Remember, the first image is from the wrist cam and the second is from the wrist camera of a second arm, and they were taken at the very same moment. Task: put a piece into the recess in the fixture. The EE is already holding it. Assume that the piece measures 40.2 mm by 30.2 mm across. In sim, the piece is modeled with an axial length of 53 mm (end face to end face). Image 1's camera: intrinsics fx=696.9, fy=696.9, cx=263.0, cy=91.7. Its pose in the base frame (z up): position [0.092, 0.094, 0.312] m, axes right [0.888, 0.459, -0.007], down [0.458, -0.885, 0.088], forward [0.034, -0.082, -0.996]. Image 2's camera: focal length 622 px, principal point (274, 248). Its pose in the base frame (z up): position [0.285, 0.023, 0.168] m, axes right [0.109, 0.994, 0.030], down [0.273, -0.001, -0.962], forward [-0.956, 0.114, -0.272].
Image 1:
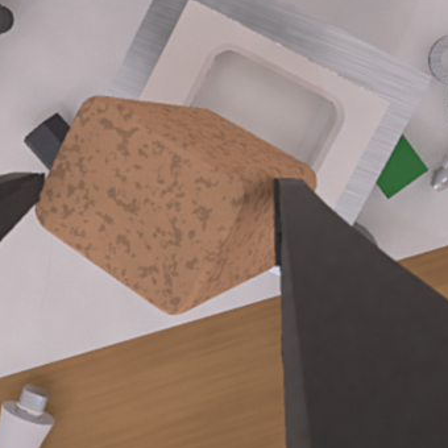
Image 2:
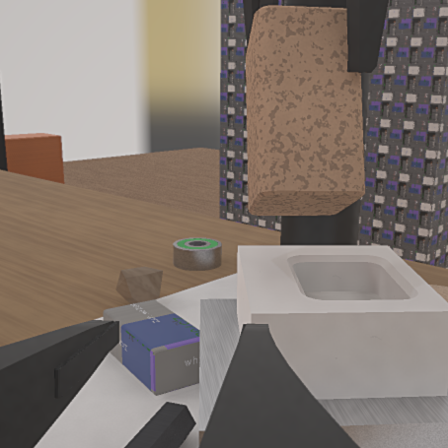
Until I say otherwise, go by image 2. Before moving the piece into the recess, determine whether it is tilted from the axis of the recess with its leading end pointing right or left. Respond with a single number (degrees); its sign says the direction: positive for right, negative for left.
+5
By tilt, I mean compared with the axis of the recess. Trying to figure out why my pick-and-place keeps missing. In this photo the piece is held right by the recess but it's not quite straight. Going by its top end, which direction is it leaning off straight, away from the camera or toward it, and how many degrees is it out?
Away from the camera, 21°
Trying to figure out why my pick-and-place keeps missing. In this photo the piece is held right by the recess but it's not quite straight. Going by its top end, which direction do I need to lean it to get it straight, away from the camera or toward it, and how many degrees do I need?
Toward the camera, 21°
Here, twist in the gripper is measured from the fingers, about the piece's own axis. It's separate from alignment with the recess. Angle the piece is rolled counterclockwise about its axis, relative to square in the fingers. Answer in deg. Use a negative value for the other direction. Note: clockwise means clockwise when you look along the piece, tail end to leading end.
-27
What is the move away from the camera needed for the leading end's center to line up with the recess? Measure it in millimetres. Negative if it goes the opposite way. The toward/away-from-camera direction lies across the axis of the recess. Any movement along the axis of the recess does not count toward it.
+4.2
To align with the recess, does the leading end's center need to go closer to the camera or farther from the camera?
Farther
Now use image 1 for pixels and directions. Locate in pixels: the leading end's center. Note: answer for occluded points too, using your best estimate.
(234, 187)
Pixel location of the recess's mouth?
(258, 122)
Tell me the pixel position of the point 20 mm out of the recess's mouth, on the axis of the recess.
(257, 132)
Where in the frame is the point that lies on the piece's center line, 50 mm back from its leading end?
(140, 200)
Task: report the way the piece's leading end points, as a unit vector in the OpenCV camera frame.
[0.33, 0.07, 0.94]
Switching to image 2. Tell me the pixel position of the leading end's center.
(302, 206)
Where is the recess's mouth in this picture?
(347, 275)
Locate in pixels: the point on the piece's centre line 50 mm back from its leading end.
(298, 46)
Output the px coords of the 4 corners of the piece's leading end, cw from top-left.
(262, 194), (365, 194), (334, 215), (250, 215)
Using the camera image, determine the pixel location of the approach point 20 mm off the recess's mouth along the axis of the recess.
(351, 213)
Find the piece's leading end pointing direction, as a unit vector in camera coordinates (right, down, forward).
[0.02, 1.00, -0.09]
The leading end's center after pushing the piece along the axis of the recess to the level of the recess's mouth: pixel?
(299, 276)
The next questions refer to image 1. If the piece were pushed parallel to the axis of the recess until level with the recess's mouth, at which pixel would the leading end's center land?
(237, 170)
